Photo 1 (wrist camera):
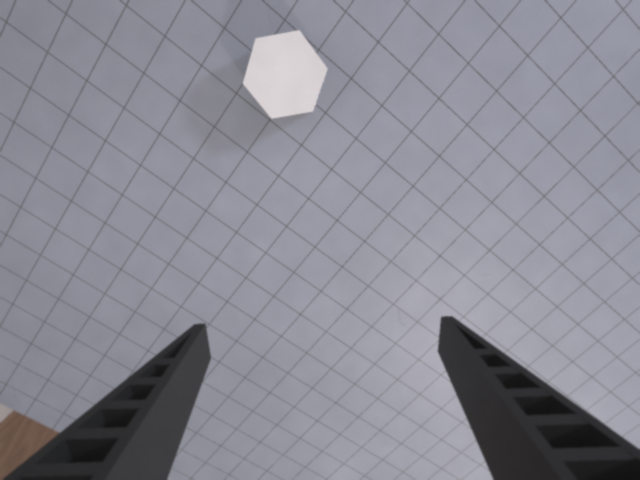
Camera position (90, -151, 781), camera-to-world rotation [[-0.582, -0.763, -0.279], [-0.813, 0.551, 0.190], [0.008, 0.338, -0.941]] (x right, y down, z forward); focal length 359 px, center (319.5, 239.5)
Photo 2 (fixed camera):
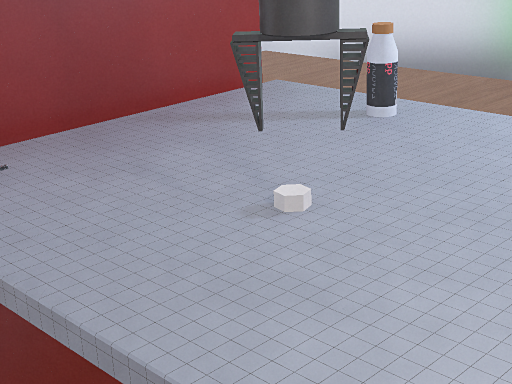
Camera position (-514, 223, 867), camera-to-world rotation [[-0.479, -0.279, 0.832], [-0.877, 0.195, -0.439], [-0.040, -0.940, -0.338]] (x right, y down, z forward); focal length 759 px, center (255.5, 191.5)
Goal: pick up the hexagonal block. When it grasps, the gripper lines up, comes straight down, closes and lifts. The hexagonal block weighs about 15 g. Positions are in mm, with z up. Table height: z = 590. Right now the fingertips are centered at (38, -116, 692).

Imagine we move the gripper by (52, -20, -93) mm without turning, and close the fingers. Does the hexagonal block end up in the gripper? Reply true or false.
false

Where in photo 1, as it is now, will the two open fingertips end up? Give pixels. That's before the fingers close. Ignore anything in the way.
(221, 132) and (360, 128)
